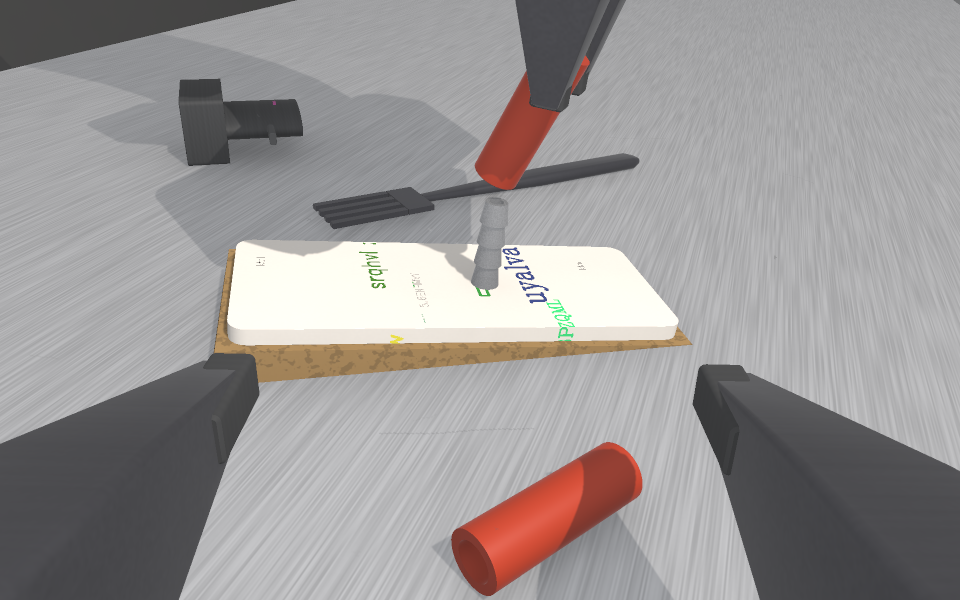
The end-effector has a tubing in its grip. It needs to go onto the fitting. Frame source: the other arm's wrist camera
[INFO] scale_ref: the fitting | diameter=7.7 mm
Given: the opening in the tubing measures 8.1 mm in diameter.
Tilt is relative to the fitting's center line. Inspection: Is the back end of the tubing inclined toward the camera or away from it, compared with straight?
The back end is inclined 8° toward the camera.
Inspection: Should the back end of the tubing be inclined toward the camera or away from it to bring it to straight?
The back end should be inclined 8° away from the camera.
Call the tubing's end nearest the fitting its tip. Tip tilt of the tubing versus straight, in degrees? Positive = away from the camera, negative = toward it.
+8°
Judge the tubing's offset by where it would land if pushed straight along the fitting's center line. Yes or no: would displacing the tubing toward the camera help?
Yes
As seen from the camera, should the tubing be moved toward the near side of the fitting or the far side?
near
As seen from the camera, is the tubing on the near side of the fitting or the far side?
far
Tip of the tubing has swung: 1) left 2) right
1
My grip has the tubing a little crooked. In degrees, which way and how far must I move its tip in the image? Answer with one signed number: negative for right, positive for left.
-20°
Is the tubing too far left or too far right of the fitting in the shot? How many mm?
Left, 1.5 mm
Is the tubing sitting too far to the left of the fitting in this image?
Yes
